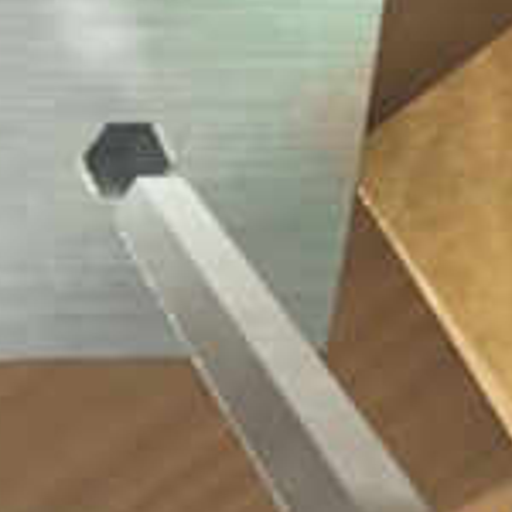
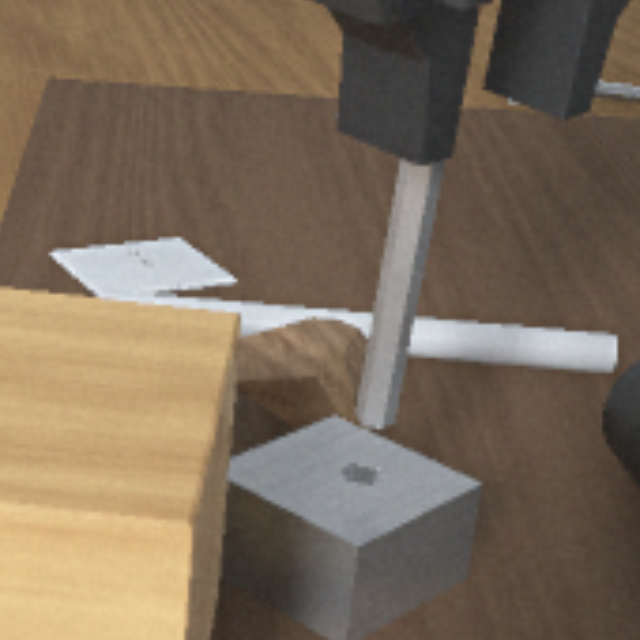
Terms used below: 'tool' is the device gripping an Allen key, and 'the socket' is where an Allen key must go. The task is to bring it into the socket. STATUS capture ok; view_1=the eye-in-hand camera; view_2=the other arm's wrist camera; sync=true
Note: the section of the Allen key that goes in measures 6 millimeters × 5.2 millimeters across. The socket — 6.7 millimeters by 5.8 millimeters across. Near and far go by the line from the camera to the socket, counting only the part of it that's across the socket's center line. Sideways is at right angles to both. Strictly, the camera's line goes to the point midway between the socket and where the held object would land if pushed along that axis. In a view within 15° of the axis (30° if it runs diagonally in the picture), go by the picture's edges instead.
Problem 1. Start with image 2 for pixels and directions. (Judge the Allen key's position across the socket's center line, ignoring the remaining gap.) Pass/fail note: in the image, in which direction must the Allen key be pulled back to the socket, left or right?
Left
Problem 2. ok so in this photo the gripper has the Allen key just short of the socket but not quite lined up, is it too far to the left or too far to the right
too far to the right
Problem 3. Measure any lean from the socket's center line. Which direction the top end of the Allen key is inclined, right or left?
It is inclined to the right.
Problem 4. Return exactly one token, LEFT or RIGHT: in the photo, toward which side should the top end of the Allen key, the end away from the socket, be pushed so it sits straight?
LEFT
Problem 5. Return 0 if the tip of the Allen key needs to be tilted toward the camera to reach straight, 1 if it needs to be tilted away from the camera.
0
